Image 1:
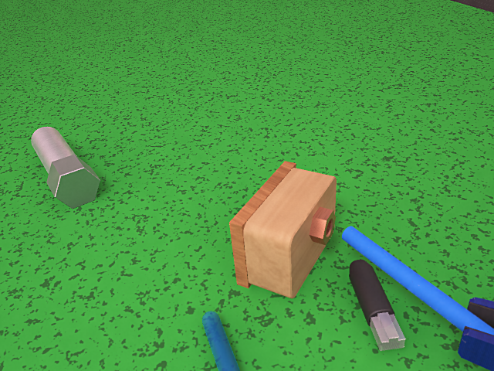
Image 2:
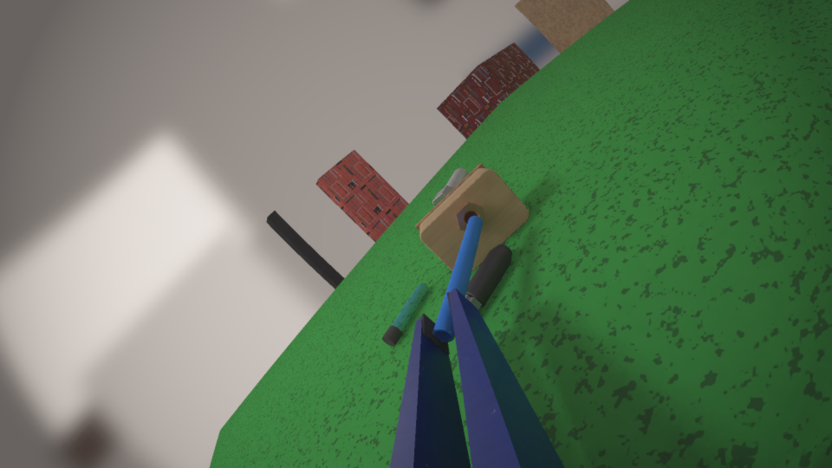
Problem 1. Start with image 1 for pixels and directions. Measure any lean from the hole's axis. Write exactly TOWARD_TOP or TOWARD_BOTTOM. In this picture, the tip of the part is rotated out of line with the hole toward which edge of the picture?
TOWARD_TOP
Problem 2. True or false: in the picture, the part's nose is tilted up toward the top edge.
True
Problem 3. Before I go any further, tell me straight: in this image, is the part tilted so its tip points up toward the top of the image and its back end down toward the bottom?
Yes
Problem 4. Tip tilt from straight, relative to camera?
19° away from the camera.
